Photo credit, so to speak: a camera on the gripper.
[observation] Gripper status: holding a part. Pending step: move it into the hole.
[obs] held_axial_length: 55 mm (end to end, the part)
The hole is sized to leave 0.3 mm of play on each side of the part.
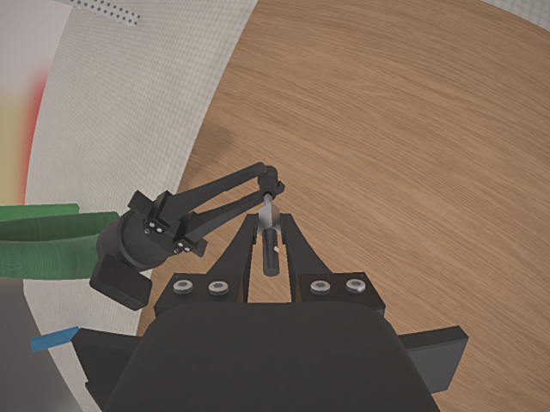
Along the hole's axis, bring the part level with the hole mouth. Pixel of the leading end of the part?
[267, 194]
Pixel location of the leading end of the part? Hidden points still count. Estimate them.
[267, 195]
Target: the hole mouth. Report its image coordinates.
[267, 194]
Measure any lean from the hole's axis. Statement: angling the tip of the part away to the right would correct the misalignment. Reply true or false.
true
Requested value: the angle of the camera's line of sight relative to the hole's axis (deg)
40°
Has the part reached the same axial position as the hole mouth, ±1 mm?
Yes
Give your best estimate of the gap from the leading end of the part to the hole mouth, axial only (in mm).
0.3 mm
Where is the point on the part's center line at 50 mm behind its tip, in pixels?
[271, 263]
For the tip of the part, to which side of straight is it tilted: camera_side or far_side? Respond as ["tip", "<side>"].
["tip", "camera_side"]
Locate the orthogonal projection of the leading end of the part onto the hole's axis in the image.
[267, 195]
